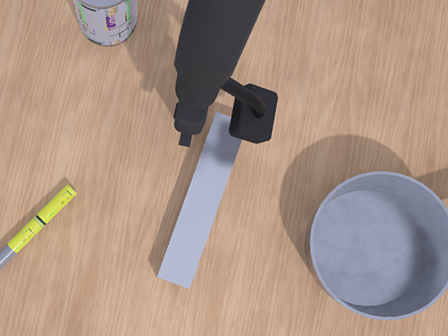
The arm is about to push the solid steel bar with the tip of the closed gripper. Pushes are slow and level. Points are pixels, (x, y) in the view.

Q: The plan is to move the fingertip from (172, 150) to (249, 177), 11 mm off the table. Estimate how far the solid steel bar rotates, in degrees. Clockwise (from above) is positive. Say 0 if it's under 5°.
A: 37
